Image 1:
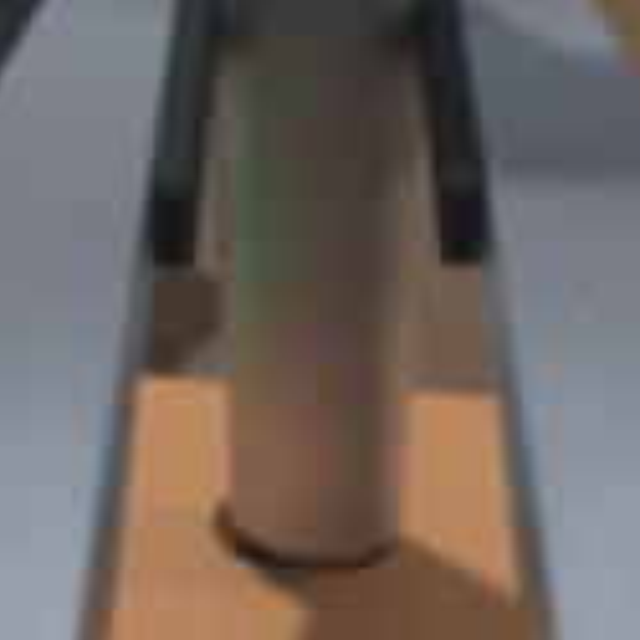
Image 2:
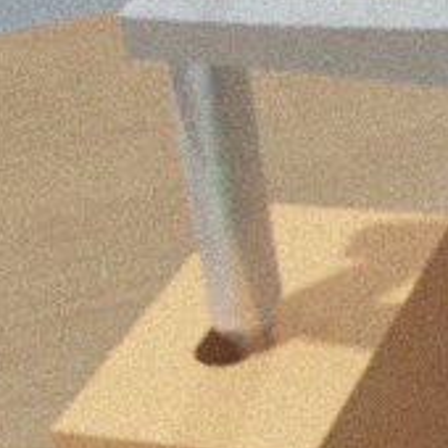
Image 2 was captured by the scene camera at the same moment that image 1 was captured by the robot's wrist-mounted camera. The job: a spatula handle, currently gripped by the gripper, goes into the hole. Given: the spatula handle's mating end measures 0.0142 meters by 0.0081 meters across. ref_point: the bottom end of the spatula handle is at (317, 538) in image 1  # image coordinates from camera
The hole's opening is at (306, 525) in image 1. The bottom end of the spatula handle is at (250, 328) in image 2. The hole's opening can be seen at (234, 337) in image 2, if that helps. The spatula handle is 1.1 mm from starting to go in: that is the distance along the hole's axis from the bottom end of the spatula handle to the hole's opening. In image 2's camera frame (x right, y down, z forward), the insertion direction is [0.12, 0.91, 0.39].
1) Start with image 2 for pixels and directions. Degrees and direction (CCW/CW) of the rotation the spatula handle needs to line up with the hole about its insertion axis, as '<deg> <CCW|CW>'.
4 CCW

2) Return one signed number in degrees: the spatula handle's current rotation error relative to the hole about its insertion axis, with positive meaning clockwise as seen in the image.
4

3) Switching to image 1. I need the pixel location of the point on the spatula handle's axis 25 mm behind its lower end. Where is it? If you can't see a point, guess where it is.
(317, 337)

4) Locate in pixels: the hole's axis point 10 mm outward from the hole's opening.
(306, 451)

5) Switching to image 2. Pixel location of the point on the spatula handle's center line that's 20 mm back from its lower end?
(231, 210)

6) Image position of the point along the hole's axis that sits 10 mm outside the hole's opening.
(224, 279)

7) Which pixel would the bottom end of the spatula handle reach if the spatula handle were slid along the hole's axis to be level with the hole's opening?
(251, 334)

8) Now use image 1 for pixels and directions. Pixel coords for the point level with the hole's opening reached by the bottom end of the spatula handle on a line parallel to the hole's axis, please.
(317, 546)

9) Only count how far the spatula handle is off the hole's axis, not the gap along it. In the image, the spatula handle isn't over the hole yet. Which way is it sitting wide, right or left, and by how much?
Right, 1 mm

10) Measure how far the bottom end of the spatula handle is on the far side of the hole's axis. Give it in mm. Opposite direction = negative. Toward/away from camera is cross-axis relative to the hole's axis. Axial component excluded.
-2

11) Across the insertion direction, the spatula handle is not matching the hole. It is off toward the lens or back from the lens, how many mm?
Toward the lens, 2 mm.
